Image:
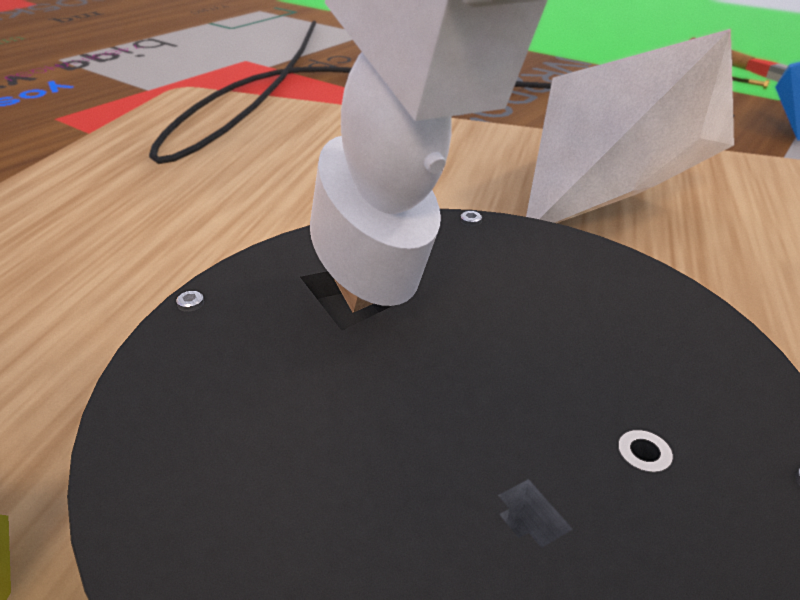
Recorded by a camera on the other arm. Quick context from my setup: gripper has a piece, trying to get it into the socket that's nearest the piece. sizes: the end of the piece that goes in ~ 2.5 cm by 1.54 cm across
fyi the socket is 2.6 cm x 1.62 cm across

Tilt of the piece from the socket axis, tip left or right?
Left
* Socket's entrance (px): [348, 293]
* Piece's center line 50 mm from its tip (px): [402, 91]
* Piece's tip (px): [358, 271]
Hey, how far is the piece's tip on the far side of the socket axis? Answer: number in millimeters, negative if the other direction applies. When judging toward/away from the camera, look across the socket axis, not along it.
-6.5
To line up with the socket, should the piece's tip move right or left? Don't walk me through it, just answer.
Left
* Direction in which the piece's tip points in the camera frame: [-0.22, 0.62, 0.76]
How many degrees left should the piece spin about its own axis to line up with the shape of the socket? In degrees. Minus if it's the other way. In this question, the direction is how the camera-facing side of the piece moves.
-0.5
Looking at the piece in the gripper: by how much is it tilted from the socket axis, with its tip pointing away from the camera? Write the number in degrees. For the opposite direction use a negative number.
14.7
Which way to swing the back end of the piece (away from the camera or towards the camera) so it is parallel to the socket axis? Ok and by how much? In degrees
Away, 14.7 degrees
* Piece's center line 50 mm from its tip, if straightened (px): [350, 58]
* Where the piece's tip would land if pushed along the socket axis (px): [360, 307]
